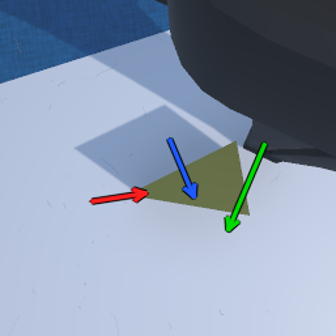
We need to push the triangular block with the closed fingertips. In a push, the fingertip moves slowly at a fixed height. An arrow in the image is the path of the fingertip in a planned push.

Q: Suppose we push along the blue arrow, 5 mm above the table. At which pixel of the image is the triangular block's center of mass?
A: (202, 184)

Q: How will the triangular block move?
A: It slides, and turns counterclockwise by about 40° (seen from above).
